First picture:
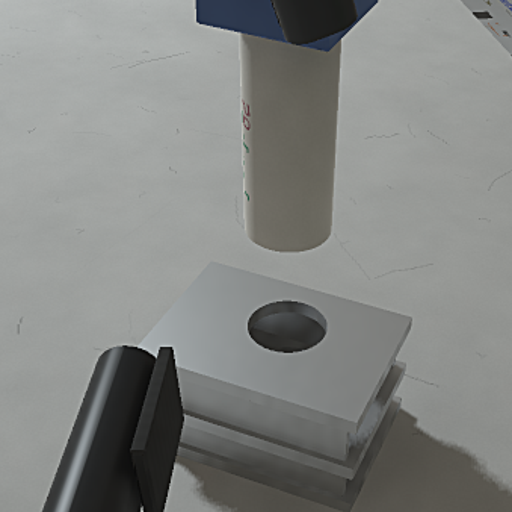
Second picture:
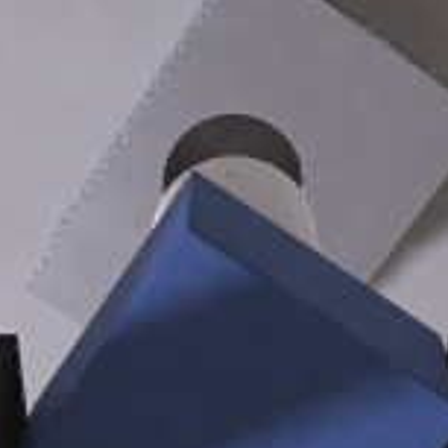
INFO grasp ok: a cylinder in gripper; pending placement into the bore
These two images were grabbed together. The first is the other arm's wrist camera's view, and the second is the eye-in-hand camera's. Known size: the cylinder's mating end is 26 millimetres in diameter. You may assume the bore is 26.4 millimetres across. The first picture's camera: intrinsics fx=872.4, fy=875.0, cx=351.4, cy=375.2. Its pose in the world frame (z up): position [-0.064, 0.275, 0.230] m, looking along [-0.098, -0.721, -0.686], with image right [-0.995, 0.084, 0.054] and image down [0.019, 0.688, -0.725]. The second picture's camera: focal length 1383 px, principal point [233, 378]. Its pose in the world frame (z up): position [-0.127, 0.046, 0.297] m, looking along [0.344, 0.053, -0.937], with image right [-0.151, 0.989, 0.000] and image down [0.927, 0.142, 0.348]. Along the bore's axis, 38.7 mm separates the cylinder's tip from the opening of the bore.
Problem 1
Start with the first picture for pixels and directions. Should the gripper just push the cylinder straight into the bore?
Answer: Yes. It's lined up and straight, so guide it straight in.
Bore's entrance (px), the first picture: [287, 325]
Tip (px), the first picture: [288, 227]
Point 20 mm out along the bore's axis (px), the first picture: [287, 277]
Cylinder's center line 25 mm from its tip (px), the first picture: [289, 151]
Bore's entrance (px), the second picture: [233, 184]
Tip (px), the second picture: [233, 236]
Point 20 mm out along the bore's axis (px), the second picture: [233, 209]
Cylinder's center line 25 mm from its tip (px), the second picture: [233, 279]
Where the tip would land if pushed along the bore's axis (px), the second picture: [233, 184]
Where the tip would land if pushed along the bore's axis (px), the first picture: [287, 326]
